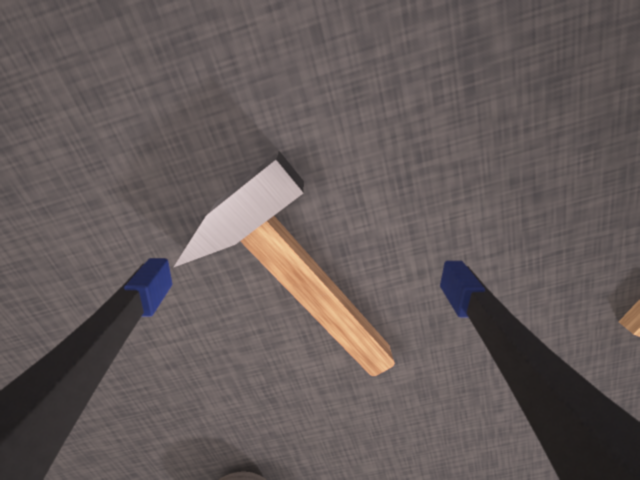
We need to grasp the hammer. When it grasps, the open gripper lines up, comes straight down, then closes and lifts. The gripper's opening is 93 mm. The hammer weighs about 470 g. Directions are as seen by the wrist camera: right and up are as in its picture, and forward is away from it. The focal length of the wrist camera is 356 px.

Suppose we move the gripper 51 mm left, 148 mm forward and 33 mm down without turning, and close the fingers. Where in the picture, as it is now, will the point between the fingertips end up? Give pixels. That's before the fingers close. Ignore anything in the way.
(246, 298)

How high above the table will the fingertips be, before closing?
12 mm

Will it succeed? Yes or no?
No
